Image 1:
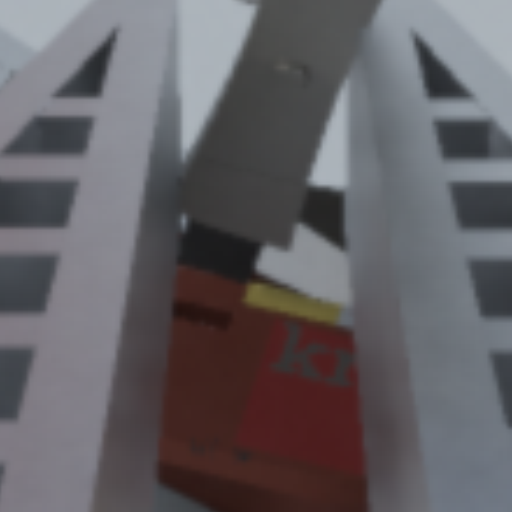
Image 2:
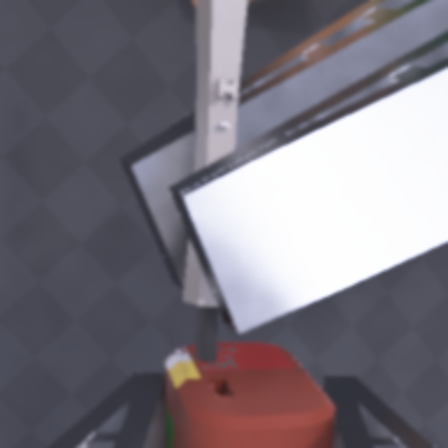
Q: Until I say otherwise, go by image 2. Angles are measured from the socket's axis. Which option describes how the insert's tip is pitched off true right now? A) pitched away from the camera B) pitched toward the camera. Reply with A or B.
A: B

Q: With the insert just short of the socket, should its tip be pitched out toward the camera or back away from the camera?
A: Back away from the camera

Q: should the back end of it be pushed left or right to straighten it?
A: left

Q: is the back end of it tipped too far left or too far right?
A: right

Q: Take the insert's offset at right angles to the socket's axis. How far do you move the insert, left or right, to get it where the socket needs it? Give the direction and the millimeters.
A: 2.0 mm right
